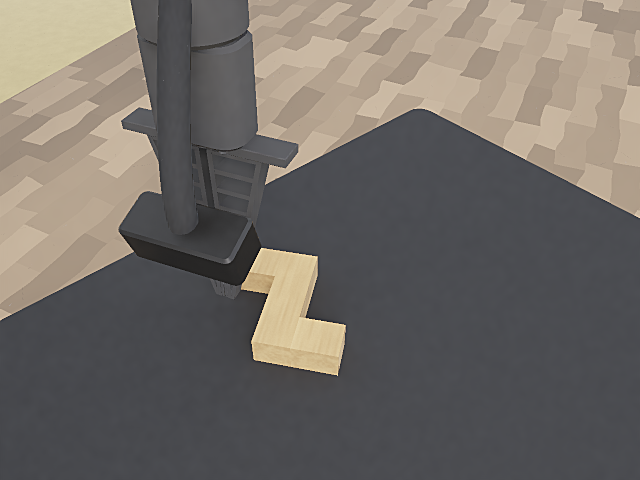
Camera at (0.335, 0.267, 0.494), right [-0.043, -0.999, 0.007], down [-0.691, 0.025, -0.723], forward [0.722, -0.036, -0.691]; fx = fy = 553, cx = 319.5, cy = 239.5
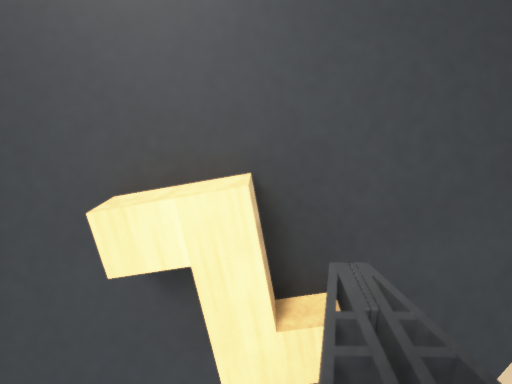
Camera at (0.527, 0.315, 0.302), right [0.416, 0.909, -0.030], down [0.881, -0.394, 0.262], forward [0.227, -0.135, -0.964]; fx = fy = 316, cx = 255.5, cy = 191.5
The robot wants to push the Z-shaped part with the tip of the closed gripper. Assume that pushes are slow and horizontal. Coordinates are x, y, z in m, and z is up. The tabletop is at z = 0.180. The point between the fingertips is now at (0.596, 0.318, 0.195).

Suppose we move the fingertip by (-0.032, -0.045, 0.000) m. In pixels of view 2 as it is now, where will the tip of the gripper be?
(203, 246)

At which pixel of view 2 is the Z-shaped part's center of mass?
(237, 284)

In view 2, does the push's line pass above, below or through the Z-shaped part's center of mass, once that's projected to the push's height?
Above it

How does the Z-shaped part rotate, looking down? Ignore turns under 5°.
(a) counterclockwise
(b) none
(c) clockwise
a
